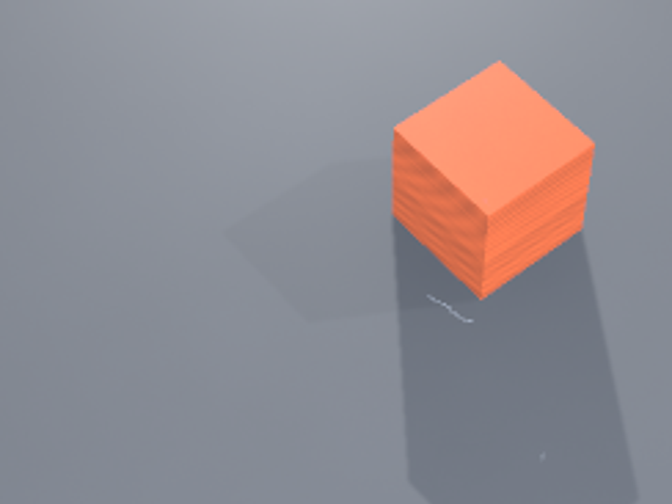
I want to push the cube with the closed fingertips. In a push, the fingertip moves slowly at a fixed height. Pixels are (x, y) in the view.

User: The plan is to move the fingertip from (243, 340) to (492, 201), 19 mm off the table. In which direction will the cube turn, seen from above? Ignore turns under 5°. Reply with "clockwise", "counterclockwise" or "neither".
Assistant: counterclockwise
